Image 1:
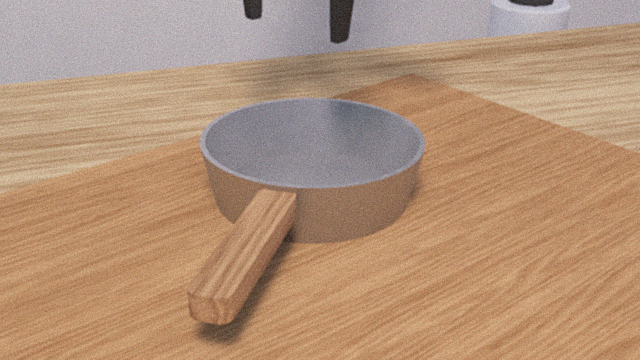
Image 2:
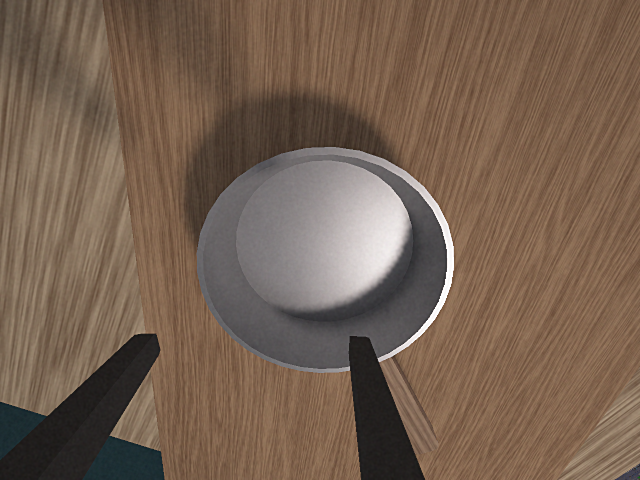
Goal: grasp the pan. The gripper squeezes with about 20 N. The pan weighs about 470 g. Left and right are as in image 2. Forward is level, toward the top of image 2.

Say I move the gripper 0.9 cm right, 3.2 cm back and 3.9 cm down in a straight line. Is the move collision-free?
Yes
